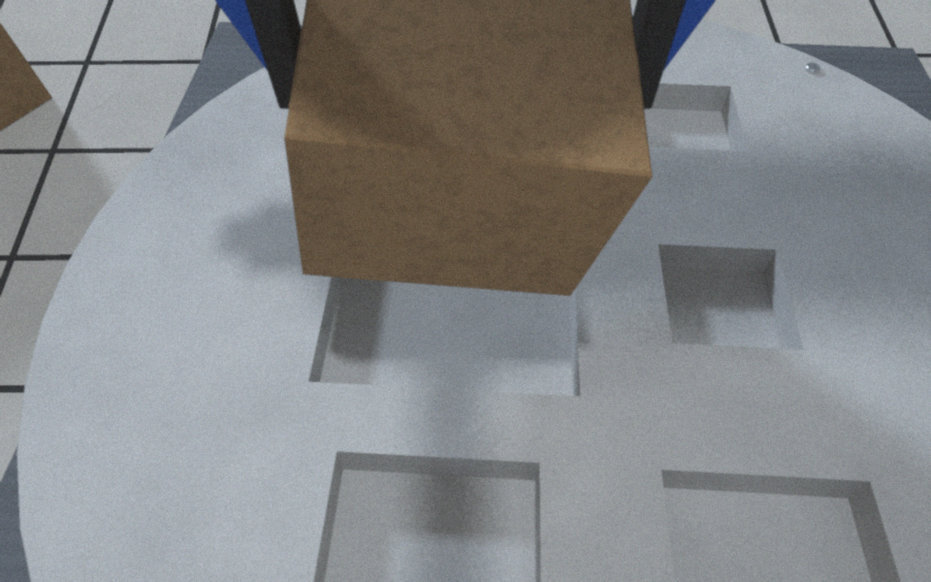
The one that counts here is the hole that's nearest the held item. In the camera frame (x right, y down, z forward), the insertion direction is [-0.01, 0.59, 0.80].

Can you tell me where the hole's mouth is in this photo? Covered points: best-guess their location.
(452, 280)
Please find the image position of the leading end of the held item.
(443, 175)
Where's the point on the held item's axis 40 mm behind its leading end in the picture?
(470, 46)
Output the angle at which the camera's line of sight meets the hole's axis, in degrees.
37°
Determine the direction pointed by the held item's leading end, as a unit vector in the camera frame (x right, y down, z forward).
[-0.15, 0.42, 0.89]
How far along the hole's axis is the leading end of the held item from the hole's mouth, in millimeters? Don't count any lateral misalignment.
29.2 mm
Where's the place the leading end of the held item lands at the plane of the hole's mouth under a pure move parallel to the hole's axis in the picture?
(445, 255)
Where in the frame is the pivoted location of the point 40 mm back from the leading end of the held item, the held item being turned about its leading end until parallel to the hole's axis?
(439, 16)
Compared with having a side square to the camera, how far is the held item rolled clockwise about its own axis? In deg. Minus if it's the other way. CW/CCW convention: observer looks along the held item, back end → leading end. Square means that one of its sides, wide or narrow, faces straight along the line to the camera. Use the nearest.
-8
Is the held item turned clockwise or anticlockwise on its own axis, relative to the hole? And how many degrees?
anticlockwise, 3°
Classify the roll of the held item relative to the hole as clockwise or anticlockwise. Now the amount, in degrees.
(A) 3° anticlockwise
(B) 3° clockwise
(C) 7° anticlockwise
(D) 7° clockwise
A
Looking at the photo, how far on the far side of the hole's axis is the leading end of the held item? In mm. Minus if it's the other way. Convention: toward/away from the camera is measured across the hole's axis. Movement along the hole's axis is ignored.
8.4
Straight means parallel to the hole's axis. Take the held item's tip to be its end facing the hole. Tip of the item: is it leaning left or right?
Left.
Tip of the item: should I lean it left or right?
Right.
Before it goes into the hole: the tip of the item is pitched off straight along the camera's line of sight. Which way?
Away from the lens
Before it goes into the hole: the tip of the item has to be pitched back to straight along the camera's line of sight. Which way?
Toward the lens
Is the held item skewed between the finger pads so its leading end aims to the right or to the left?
left
